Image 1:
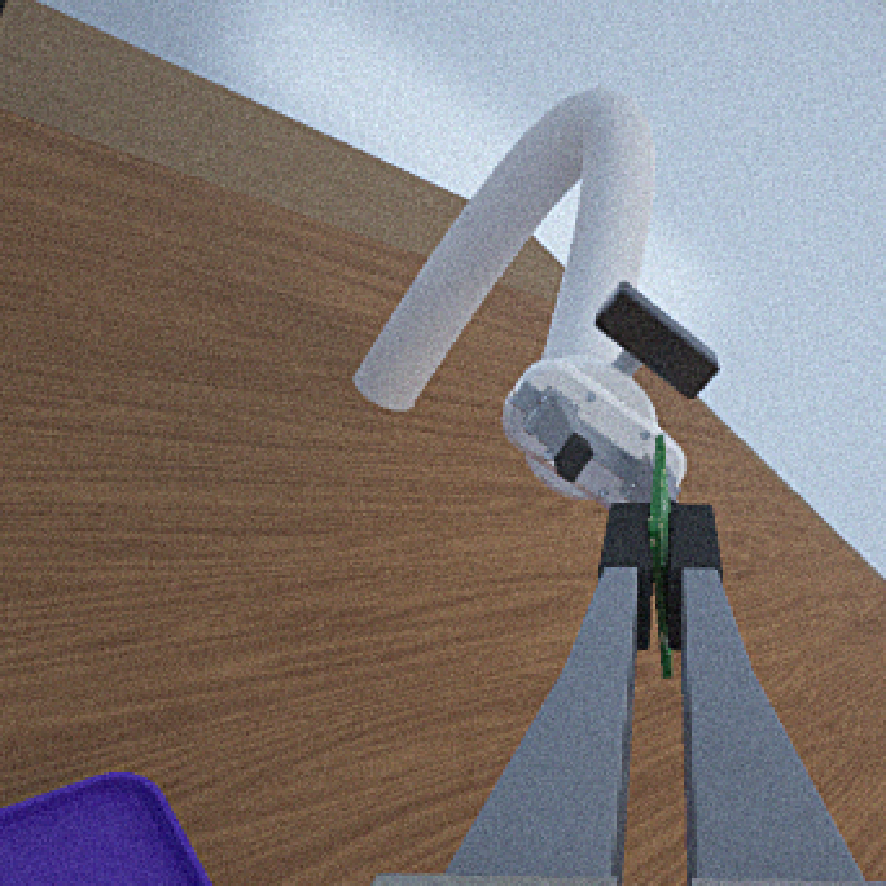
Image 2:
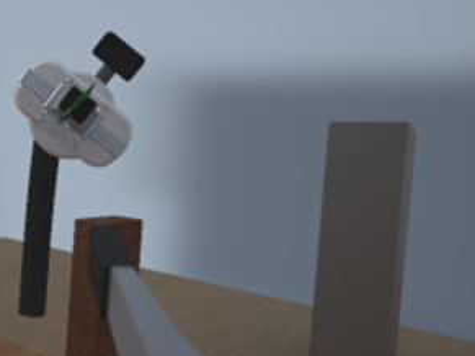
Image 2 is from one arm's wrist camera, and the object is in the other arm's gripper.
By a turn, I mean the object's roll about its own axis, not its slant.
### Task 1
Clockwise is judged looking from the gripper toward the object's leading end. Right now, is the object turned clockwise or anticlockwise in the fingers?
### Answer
Anticlockwise
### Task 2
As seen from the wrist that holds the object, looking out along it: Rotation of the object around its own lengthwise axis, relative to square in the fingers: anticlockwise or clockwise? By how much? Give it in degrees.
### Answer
Anticlockwise, 6°
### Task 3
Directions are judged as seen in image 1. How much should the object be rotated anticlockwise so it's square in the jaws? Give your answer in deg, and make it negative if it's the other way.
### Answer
-6
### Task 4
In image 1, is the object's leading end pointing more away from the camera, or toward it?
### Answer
Away
